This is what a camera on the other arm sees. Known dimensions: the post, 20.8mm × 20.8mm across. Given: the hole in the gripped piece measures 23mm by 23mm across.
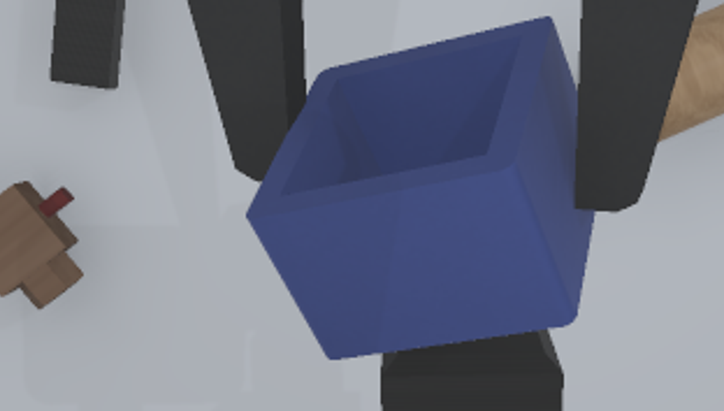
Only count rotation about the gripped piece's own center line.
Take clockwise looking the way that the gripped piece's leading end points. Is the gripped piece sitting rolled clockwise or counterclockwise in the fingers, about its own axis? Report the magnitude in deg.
4 degrees counterclockwise
